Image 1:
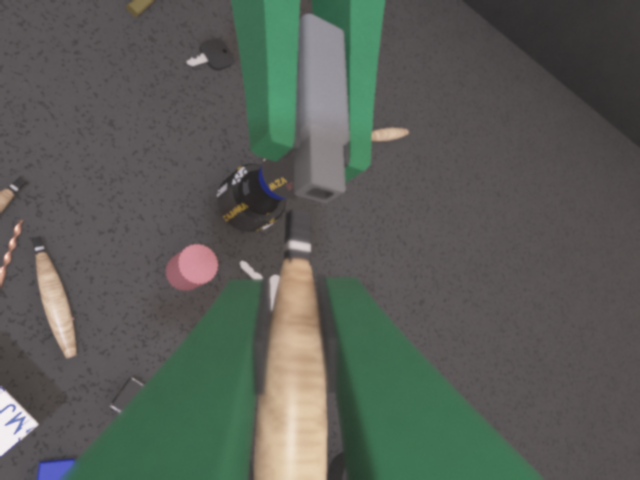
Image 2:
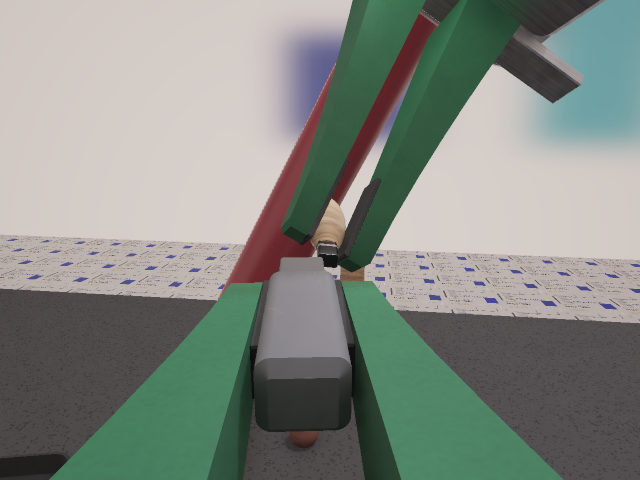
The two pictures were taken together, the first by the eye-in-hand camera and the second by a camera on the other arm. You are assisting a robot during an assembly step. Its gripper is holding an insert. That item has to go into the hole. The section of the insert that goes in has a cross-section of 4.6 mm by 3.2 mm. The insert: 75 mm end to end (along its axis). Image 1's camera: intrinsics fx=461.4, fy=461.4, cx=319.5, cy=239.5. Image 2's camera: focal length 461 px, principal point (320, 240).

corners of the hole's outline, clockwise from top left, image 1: (304, 194), (314, 187), (335, 193), (324, 199)
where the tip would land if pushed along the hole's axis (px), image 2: (329, 270)
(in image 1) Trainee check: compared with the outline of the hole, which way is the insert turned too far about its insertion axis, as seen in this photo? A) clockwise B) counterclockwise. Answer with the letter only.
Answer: B
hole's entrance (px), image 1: (319, 193)
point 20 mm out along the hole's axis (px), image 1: (322, 285)
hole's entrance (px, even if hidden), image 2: (302, 273)
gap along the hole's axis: 6.1 mm
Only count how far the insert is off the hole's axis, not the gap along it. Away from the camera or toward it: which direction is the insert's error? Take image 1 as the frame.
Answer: Toward the camera.
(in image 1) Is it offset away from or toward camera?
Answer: Toward
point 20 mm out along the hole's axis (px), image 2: (301, 245)
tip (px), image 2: (327, 260)
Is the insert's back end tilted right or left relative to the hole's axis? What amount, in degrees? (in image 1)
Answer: 2° left
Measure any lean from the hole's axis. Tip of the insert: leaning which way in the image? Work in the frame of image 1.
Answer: Right
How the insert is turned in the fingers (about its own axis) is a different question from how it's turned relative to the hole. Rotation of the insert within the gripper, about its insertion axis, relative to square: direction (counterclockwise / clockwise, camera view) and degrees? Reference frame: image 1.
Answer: clockwise, 26°
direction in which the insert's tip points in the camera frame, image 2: [0.01, 0.26, -0.96]
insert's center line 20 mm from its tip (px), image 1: (295, 312)
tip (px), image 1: (298, 213)
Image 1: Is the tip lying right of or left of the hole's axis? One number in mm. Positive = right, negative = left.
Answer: -4.5
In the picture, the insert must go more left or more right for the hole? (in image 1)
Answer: More right
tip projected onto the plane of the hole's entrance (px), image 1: (298, 186)
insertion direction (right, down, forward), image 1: [-0.03, -0.94, 0.34]
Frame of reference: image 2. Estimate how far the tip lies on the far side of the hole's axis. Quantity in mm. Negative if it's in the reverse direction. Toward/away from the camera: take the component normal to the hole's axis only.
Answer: -0.1
